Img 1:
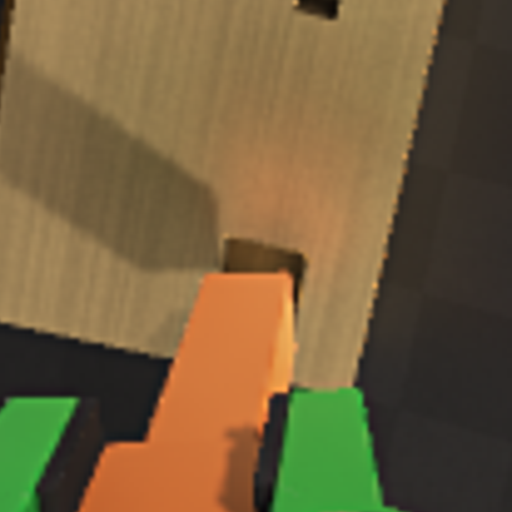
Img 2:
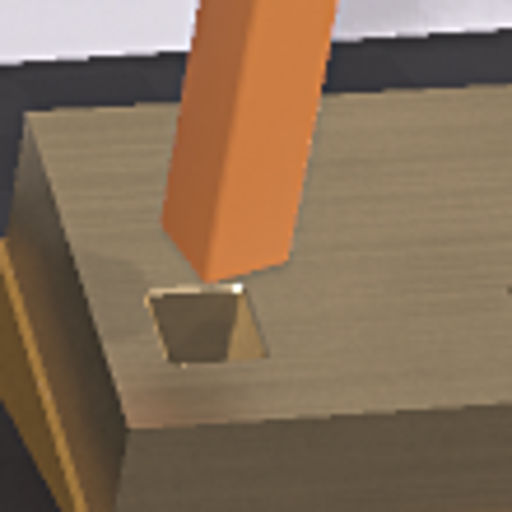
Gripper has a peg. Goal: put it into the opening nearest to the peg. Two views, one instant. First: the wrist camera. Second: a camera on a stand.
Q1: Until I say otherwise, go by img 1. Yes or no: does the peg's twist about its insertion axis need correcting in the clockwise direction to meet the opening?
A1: Yes

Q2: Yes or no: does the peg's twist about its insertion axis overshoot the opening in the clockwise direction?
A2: No
